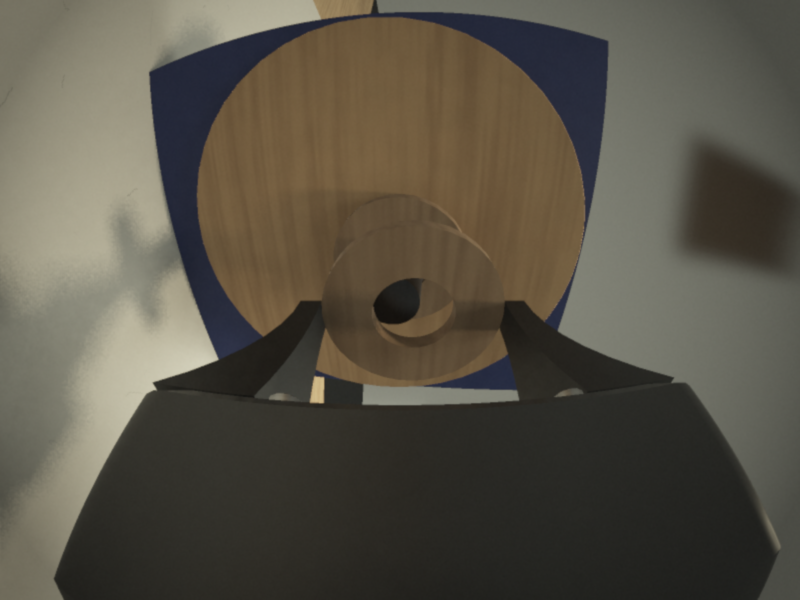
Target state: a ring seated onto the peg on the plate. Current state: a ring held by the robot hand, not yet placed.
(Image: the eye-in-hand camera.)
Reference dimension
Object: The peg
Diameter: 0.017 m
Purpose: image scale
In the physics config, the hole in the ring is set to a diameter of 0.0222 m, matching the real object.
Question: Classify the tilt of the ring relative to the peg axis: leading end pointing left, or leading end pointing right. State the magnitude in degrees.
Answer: 6° left

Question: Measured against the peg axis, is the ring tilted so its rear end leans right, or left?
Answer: Right

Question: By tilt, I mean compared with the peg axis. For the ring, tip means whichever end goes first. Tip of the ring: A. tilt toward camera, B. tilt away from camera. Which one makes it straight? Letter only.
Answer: A

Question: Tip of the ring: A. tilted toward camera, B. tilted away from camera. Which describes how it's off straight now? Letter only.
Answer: B

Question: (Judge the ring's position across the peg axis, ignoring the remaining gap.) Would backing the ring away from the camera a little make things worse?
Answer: No

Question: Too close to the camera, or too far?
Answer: Too close.
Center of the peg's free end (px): (390, 301)
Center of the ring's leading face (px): (413, 305)
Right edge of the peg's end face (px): (419, 306)
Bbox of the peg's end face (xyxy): [362, 275, 419, 324]
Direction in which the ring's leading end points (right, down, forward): [0.00, -0.52, 0.85]
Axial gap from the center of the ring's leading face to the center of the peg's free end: 4 mm
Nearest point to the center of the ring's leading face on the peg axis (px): (388, 309)
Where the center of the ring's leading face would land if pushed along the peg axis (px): (414, 297)
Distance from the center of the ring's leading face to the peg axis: 7 mm
